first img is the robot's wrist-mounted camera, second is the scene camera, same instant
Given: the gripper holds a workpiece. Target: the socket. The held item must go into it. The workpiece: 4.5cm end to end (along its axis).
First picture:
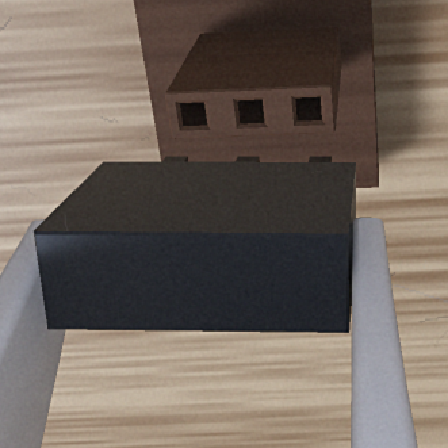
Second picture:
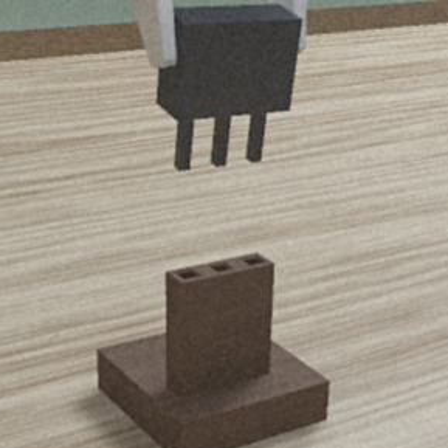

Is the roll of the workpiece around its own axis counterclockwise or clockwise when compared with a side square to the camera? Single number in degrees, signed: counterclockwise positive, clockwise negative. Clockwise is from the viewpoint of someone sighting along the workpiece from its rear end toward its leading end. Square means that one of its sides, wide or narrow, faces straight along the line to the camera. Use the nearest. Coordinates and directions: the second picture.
+31
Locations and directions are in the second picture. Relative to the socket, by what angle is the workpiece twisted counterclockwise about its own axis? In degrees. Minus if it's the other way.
-2
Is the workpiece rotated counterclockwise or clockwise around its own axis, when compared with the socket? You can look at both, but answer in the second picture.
clockwise
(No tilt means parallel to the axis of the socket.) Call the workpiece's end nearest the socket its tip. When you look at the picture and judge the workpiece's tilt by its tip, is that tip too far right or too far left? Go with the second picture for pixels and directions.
The tip is too far left.
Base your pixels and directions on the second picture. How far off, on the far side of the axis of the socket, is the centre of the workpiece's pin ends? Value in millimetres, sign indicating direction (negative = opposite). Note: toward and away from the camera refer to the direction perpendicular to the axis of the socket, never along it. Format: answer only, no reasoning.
-6.4
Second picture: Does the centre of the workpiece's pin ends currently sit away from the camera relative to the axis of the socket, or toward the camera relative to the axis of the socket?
toward
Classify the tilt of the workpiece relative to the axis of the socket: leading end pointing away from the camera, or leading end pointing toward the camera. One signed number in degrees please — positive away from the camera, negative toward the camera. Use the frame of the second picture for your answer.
+6
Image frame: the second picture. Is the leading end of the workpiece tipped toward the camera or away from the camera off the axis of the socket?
away
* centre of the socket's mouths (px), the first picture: (250, 113)
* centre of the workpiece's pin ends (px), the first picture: (249, 166)
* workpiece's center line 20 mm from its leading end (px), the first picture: (228, 208)
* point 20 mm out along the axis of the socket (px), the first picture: (237, 153)
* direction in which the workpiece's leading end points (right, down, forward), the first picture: [0.04, -0.35, 0.94]
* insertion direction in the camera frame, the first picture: [0.02, -0.47, 0.88]
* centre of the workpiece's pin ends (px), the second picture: (218, 164)
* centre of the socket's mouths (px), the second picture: (221, 266)
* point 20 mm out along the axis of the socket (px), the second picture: (222, 206)
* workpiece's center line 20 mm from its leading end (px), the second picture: (224, 100)
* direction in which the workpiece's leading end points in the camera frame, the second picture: [-0.16, 0.82, 0.55]
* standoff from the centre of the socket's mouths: 35.7 mm
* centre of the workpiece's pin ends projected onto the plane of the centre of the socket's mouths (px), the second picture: (215, 274)
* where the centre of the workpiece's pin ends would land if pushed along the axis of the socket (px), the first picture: (271, 90)
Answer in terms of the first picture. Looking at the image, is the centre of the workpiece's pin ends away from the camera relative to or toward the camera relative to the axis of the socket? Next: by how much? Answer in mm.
toward, 6.0 mm
